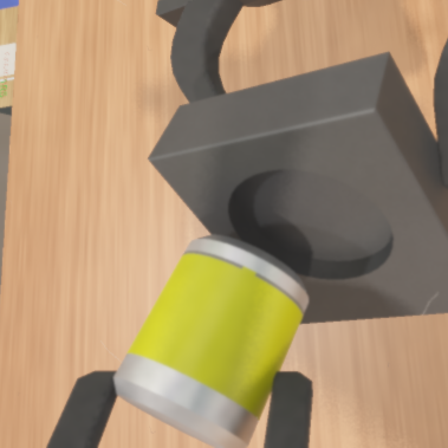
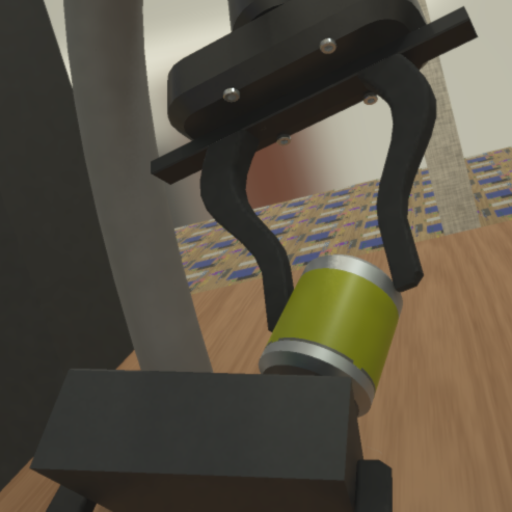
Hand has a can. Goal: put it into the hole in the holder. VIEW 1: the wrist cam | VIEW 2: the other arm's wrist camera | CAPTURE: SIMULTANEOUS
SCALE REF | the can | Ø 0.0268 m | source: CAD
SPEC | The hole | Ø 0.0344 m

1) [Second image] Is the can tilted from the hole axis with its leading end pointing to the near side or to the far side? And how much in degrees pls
4.0 degrees to the near side

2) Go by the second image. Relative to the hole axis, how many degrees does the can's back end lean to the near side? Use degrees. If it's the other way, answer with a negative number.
-4.0

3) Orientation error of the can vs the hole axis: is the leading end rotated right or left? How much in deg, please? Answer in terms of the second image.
16.2 degrees left

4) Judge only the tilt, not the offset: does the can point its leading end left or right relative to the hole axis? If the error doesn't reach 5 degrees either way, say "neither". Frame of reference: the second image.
Left

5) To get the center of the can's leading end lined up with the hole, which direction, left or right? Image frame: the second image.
Left

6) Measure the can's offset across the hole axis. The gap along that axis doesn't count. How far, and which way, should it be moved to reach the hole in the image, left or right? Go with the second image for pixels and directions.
12.9 mm left
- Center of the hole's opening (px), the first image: (309, 228)
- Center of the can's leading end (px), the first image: (252, 264)
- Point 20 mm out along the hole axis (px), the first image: (281, 321)
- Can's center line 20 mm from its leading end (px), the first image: (203, 365)
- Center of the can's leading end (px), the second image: (310, 394)
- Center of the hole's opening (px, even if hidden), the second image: (245, 417)
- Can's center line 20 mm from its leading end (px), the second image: (341, 317)
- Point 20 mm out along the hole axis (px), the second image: (262, 326)
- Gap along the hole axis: 5.7 mm
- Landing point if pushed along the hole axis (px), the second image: (307, 422)
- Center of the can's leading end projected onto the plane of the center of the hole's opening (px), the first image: (261, 241)

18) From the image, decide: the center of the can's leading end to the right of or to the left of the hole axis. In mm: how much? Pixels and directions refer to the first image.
8.6 mm left

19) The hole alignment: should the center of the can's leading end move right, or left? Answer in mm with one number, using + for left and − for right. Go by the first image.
-8.6

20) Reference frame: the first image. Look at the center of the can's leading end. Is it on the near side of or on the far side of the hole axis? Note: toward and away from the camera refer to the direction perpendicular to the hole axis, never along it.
Far side
